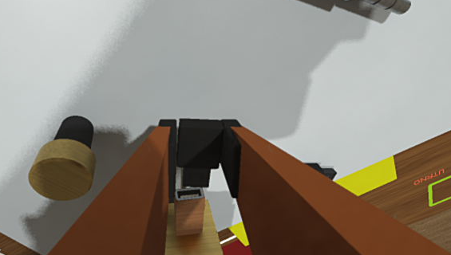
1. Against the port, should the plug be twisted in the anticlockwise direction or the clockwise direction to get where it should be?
anticlockwise
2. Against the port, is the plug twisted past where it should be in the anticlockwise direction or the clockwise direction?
clockwise
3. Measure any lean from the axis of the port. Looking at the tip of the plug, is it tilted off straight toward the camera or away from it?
Toward
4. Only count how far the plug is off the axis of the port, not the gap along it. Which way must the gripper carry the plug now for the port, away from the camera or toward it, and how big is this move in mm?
Away from the camera, 8.1 mm.
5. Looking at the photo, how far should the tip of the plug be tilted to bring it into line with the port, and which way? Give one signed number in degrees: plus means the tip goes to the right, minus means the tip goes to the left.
2°
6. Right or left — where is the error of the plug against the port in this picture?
Right
